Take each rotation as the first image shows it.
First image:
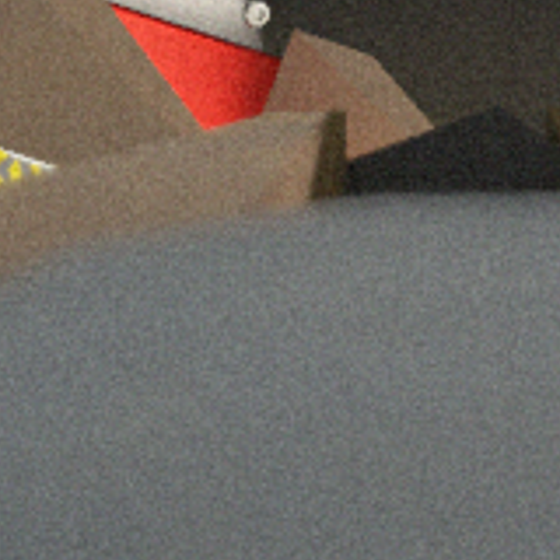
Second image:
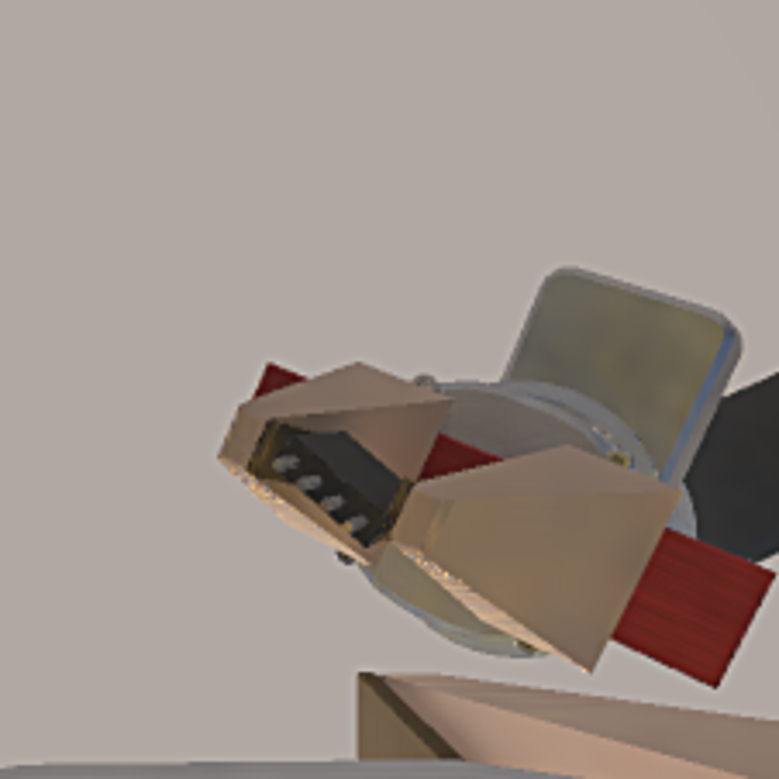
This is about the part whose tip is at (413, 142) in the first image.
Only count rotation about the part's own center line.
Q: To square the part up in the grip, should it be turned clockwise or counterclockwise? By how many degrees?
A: Clockwise, 18°
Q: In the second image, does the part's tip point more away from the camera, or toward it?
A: Toward
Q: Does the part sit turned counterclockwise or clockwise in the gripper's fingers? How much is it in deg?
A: Counterclockwise, 18°
